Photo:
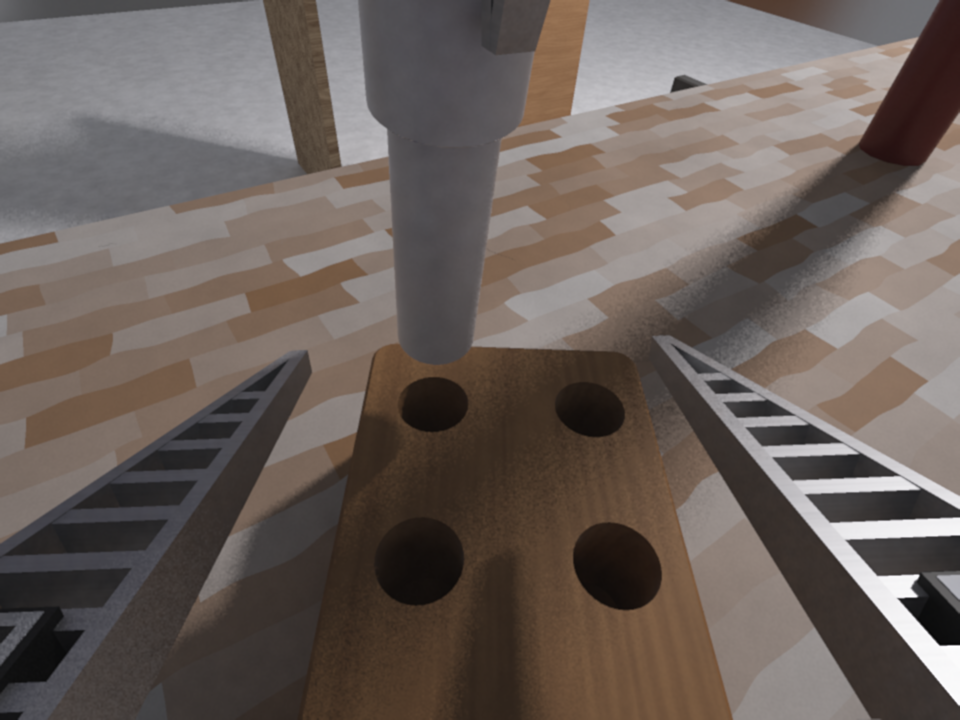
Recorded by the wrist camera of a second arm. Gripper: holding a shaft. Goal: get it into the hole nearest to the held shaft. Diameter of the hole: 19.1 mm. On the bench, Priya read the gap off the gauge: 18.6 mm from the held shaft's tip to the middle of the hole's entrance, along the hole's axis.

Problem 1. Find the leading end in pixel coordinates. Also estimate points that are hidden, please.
(435, 338)
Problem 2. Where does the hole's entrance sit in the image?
(433, 403)
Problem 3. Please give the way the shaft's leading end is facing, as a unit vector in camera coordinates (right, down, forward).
[-0.10, 0.58, 0.81]
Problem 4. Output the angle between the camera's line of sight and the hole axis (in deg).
39°
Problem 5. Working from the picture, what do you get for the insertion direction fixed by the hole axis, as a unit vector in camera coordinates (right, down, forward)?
[-0.04, 0.69, 0.72]
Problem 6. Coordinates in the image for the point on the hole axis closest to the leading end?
(431, 355)
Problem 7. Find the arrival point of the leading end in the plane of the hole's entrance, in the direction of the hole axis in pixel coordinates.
(437, 386)
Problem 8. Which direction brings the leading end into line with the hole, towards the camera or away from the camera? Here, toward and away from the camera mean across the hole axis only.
Towards
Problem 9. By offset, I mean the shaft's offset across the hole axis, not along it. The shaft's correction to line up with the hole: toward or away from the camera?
Toward
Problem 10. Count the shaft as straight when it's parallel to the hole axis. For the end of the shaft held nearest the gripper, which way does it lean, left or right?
right
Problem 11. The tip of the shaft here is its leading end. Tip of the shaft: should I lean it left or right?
Right.
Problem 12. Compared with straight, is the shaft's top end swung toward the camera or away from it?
The top end is swung toward the camera.
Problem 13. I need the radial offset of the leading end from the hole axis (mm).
6.0 mm
